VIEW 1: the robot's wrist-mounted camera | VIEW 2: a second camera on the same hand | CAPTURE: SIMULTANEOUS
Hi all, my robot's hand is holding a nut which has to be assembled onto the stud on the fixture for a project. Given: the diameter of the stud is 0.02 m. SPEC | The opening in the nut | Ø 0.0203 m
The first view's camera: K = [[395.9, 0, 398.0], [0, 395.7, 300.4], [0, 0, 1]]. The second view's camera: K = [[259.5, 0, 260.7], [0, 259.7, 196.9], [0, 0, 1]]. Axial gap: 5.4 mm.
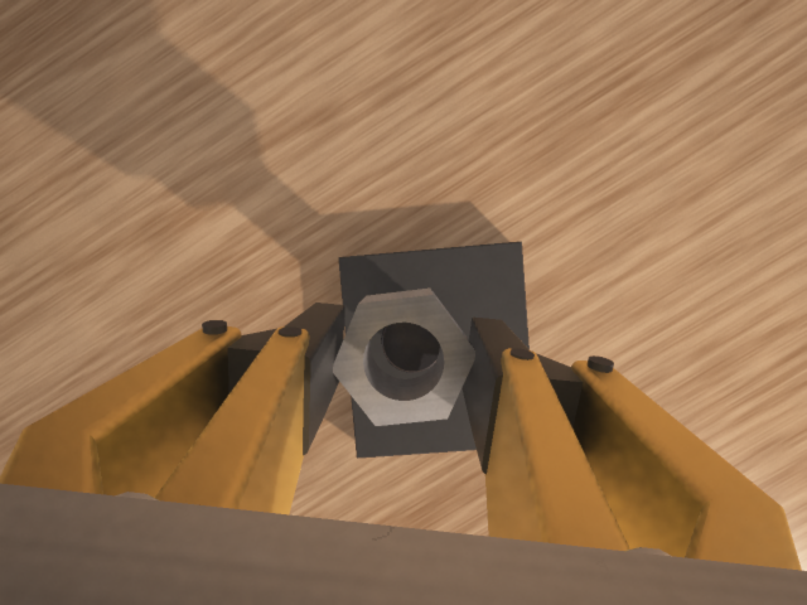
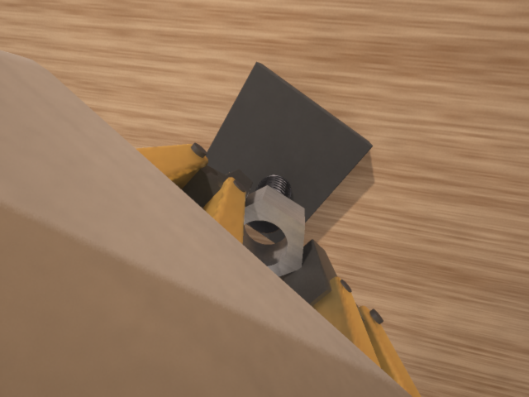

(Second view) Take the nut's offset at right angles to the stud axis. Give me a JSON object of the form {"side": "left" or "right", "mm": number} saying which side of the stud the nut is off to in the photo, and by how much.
{"side": "right", "mm": 2}

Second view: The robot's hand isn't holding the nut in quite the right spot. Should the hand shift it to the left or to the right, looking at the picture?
It should shift it to the left.

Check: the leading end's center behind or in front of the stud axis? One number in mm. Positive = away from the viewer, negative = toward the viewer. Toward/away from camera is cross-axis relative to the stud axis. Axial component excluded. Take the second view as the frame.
1

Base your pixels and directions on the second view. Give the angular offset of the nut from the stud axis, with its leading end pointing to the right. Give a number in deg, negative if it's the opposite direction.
-2

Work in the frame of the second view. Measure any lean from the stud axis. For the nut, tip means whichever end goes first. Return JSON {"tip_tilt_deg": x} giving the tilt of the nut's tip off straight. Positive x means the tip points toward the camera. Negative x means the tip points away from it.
{"tip_tilt_deg": -4}

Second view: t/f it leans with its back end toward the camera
true

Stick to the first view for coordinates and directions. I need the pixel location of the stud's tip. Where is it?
(412, 342)

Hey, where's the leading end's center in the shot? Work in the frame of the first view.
(405, 345)

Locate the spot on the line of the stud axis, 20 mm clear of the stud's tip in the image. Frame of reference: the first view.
(413, 354)

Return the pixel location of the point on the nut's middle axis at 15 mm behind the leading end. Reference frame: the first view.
(403, 359)

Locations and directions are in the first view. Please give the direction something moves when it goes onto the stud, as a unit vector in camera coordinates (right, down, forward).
[0.03, -0.05, 1.00]

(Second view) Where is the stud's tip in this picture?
(264, 216)

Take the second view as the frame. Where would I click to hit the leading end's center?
(266, 224)

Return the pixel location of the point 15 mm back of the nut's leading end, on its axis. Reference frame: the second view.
(261, 241)

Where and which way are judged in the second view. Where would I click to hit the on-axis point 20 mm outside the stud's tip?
(255, 239)

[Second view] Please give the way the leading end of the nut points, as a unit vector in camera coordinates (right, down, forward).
[0.14, -0.35, 0.93]

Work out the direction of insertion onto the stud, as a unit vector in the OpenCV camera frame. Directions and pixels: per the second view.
[0.20, -0.40, 0.90]

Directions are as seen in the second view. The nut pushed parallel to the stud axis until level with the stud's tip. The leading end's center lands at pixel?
(268, 218)

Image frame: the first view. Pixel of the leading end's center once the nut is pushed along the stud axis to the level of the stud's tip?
(405, 342)

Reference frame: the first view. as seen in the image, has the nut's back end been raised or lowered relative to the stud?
it's been lowered.

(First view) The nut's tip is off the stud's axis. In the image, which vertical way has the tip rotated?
Up
